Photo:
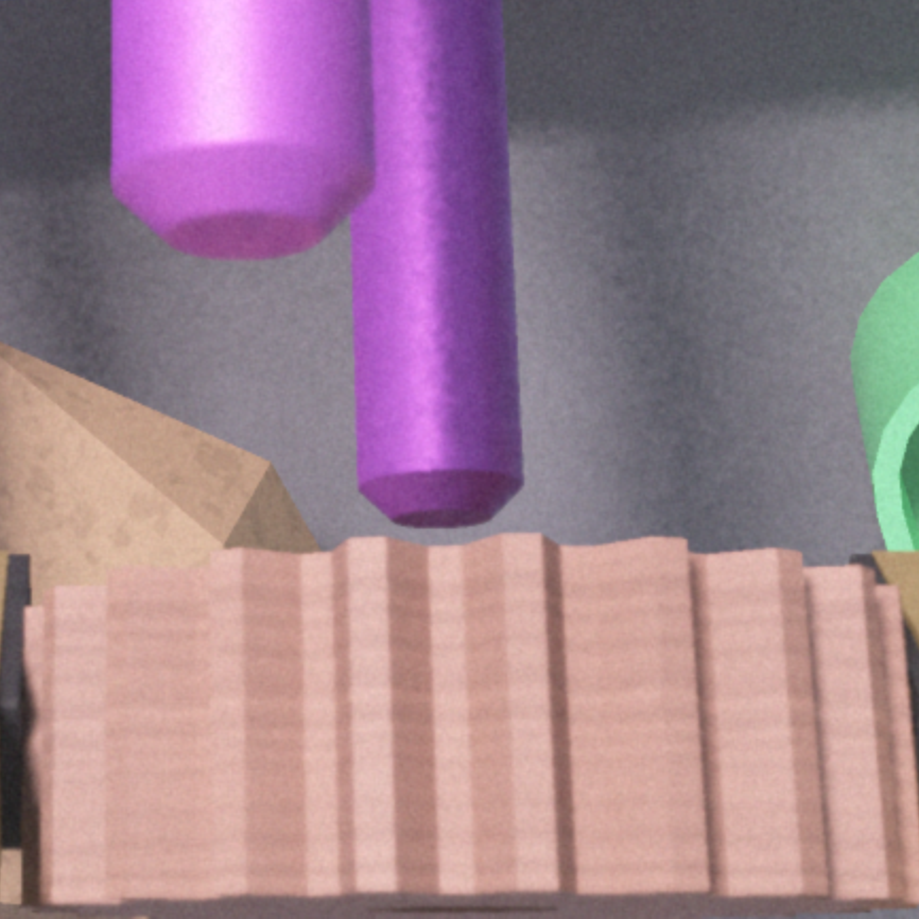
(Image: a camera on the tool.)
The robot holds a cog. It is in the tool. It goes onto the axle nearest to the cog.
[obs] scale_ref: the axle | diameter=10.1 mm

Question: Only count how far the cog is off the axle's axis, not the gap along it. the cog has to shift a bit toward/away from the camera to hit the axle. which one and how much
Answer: away, 2.2 mm

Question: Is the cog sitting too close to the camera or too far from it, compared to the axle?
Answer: Too close
